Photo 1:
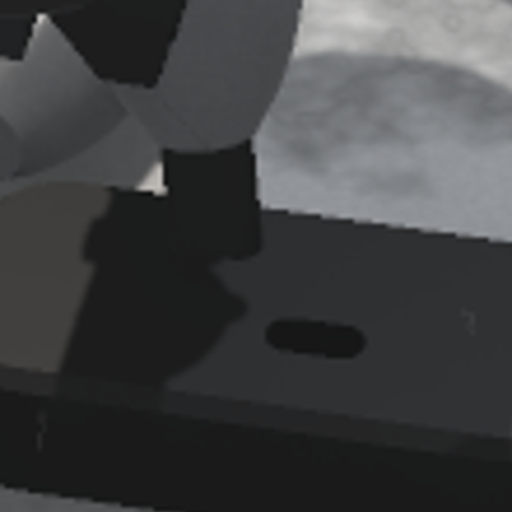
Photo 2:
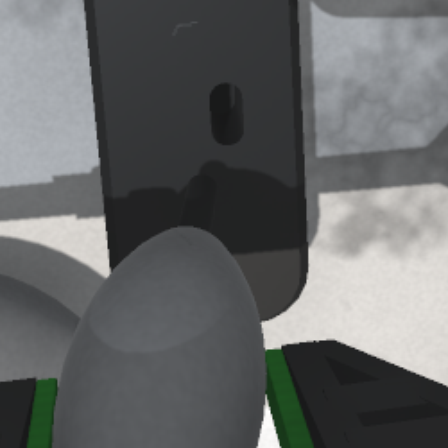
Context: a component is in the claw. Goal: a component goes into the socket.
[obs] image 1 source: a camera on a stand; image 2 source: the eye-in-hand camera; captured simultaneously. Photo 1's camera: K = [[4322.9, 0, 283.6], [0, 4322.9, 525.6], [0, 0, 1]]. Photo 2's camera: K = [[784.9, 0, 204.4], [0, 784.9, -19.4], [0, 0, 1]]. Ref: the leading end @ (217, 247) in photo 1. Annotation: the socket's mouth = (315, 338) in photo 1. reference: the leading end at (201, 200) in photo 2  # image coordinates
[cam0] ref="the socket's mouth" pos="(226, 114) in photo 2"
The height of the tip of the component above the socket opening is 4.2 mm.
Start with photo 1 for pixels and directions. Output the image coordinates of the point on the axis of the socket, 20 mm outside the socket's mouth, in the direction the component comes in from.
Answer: (321, 127)

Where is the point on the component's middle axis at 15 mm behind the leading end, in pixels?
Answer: (198, 64)

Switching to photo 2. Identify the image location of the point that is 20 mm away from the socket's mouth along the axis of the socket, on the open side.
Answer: (247, 195)

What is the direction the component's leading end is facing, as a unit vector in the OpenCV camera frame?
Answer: [0.12, -0.35, 0.93]

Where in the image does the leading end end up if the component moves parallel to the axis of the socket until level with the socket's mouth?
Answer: (199, 183)

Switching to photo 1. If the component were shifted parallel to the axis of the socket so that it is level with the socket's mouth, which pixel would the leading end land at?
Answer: (217, 290)

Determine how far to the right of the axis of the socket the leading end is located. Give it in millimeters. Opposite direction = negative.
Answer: -7.4

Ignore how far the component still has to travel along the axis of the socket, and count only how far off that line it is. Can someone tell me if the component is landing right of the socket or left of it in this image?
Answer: It's landing left of it.

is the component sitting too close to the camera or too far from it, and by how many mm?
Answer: too far from the camera, 5.2 mm

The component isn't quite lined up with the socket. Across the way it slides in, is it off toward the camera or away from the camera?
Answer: away

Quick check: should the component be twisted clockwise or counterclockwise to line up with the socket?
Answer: counterclockwise

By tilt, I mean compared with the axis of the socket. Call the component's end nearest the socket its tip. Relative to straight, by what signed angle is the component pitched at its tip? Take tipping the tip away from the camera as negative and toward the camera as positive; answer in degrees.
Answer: +13°

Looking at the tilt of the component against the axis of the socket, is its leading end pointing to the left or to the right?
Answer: right

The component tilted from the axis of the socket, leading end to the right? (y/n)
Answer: yes

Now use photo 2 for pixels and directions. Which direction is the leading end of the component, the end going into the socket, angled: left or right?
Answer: right

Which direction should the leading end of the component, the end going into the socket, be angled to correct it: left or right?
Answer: left

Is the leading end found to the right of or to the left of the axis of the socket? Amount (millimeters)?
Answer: left, 4.6 mm

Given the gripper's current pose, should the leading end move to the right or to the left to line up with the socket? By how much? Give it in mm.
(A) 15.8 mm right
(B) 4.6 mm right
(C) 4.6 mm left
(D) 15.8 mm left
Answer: B
